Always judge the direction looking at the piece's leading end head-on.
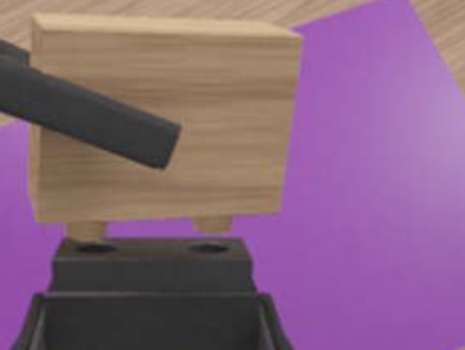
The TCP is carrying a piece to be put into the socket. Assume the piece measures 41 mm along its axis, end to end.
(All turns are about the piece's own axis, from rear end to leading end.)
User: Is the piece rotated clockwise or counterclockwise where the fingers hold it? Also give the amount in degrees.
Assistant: clockwise, 16 degrees
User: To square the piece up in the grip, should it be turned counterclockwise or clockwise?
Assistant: counterclockwise
